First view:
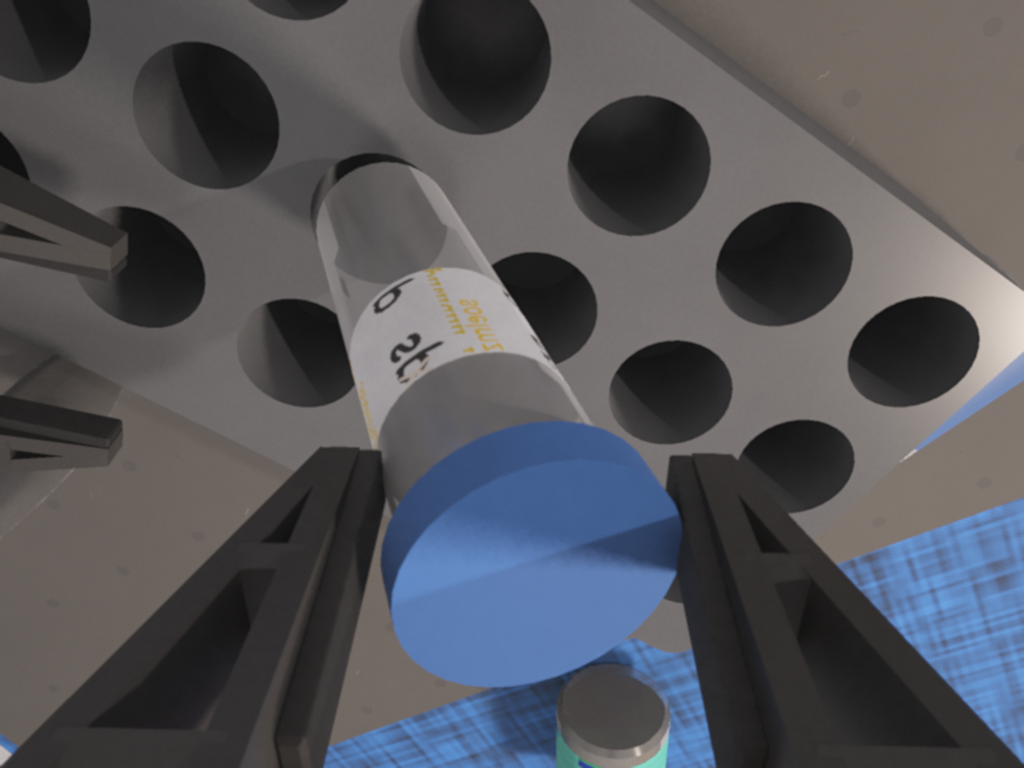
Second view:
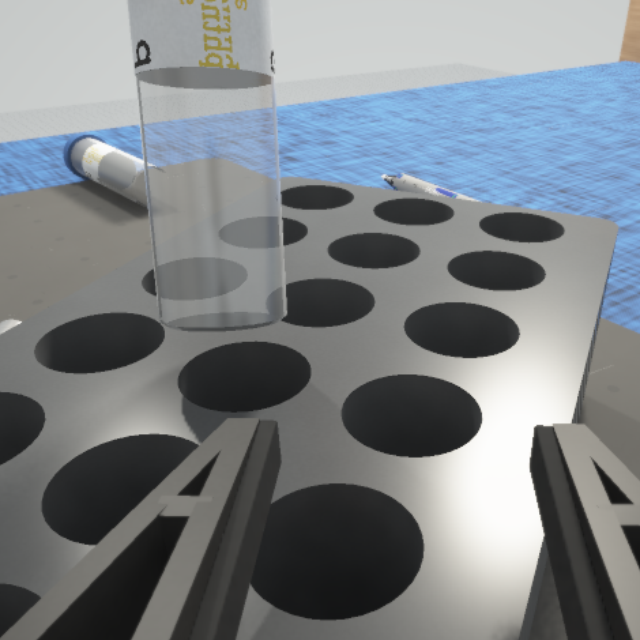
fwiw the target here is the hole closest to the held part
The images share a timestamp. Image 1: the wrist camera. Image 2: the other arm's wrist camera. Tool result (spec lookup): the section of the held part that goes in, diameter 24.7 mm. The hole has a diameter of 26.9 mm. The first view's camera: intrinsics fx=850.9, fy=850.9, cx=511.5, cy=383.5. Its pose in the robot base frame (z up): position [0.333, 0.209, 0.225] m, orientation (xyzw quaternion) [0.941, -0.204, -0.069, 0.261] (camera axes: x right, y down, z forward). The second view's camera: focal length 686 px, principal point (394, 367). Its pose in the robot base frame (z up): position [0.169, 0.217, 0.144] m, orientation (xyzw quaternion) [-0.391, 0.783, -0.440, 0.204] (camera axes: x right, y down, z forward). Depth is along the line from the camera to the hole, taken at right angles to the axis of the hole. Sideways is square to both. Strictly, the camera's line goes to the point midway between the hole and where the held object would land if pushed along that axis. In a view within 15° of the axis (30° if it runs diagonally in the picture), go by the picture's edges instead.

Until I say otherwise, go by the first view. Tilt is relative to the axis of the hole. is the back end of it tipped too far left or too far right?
right
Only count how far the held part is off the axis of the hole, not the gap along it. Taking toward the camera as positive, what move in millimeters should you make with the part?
-4.0 mm
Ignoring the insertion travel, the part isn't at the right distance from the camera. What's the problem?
It's too close to the camera.
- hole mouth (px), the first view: (379, 221)
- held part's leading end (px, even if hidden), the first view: (384, 227)
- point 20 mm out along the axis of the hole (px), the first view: (361, 261)
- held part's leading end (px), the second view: (224, 321)
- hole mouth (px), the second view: (245, 374)
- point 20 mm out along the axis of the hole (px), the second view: (235, 285)
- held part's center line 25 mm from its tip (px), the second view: (215, 191)
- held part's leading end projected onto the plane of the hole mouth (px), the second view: (230, 367)
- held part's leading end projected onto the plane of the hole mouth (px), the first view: (393, 206)
